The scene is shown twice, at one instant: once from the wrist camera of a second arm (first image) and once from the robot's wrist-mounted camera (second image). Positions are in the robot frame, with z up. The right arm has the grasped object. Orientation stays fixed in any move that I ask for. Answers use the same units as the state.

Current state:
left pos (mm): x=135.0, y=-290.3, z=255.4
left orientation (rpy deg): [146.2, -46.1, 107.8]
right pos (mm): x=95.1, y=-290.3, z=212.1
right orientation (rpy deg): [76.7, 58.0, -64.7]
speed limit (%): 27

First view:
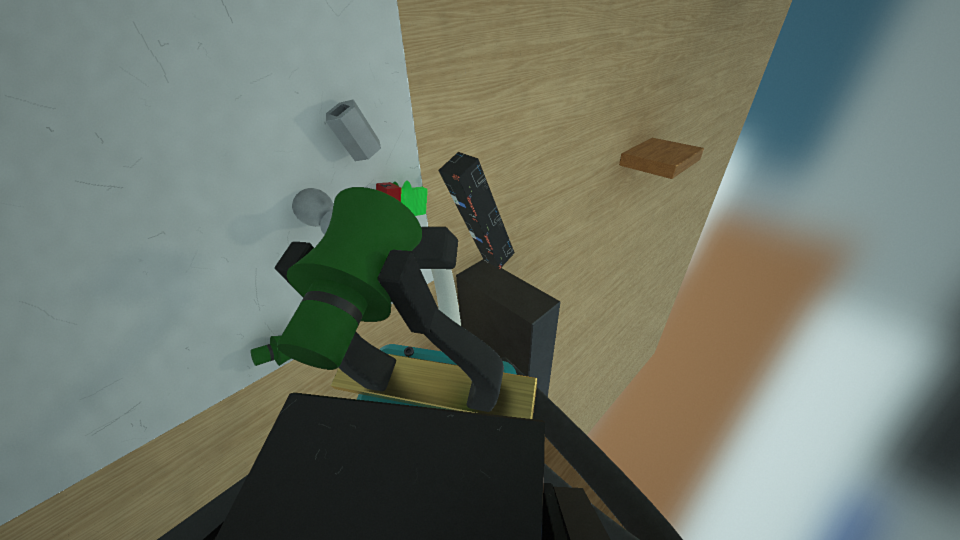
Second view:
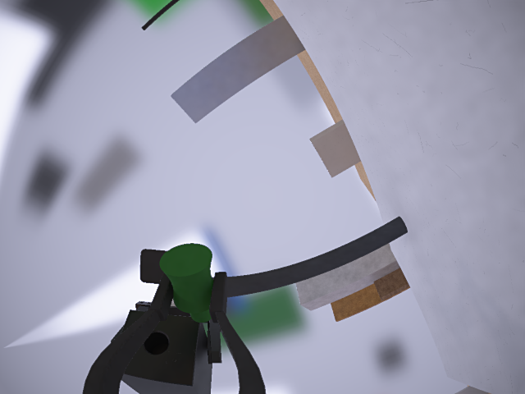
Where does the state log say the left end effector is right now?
x=135.0, y=-290.3, z=255.4
